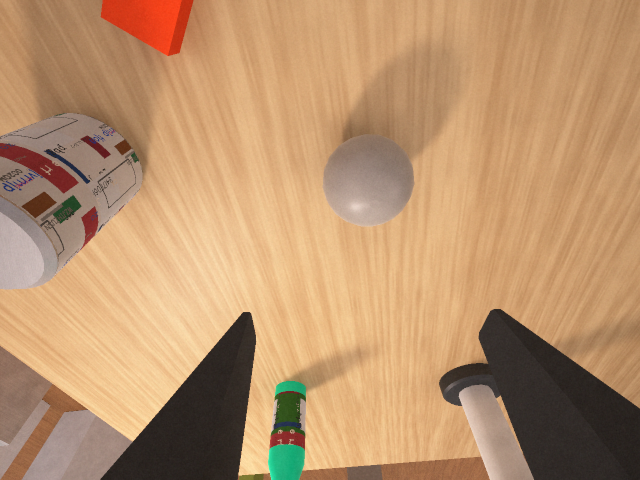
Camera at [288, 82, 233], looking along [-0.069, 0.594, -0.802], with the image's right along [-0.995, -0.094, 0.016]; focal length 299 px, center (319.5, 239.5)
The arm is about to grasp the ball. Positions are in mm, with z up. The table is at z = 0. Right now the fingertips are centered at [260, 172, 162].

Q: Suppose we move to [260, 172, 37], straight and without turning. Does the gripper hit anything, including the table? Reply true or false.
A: true

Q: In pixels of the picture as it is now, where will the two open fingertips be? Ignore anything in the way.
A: [282, 179] and [404, 178]
